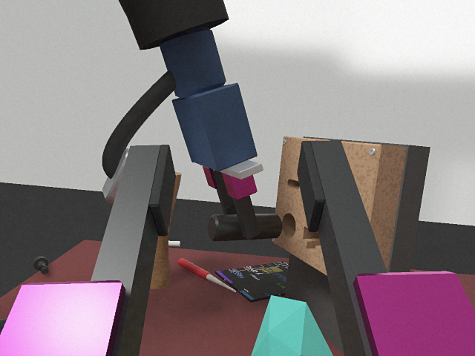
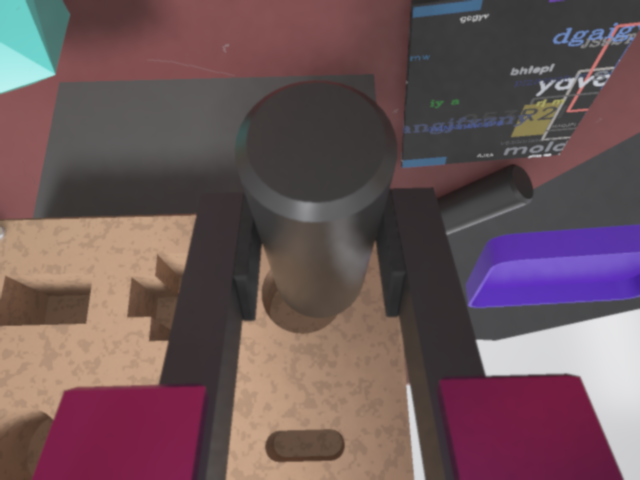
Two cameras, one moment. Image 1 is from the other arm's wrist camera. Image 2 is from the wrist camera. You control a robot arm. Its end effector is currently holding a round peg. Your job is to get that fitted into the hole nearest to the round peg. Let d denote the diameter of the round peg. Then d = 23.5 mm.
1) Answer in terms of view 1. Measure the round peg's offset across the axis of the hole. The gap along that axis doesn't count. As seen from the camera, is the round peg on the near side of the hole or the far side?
far
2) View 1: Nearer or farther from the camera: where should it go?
nearer
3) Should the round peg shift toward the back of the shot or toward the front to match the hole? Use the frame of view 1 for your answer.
Toward the front
